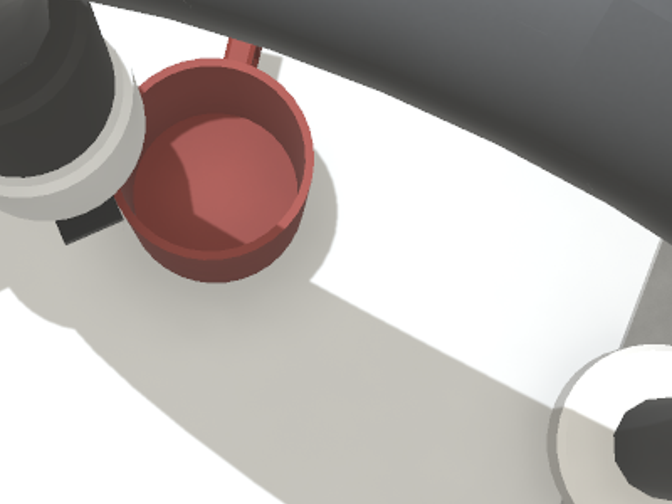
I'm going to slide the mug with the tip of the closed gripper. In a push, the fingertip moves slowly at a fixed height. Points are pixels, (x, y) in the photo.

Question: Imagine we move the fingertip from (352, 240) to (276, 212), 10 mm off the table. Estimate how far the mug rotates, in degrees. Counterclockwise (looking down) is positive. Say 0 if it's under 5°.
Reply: 0
